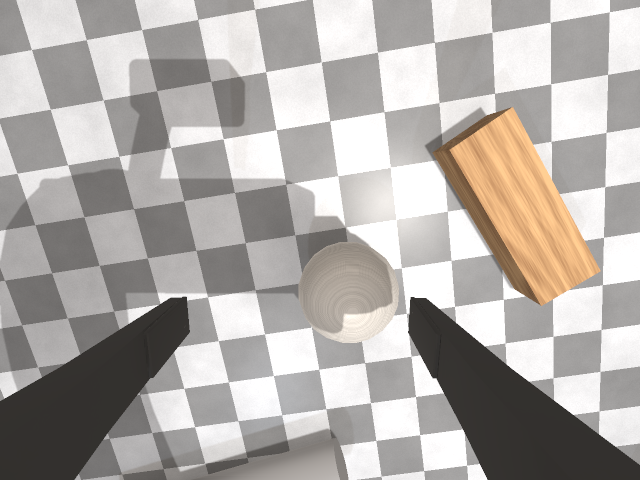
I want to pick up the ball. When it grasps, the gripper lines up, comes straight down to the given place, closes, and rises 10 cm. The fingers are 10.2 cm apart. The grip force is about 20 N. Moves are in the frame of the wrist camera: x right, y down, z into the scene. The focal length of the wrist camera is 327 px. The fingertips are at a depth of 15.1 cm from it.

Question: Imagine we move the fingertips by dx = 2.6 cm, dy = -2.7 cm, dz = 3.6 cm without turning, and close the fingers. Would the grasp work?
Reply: No.

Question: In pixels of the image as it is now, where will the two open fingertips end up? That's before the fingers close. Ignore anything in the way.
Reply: (259, 252) and (437, 252)

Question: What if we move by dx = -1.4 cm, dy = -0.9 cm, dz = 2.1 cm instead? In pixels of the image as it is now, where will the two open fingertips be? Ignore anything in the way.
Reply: (179, 288) and (372, 288)

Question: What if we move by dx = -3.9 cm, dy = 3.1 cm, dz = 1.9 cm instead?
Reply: (129, 364) and (324, 365)

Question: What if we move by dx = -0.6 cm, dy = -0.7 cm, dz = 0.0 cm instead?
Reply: (176, 298) and (396, 298)

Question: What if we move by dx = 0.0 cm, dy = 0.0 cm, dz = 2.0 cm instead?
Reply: (204, 305) and (398, 305)
